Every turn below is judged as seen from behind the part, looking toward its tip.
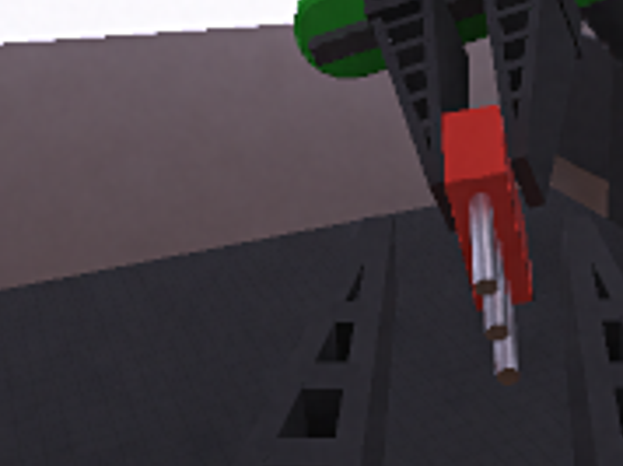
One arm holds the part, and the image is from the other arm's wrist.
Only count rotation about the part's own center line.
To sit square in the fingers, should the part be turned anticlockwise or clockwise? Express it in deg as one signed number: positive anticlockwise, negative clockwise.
-9
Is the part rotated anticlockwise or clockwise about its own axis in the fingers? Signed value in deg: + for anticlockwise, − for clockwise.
9
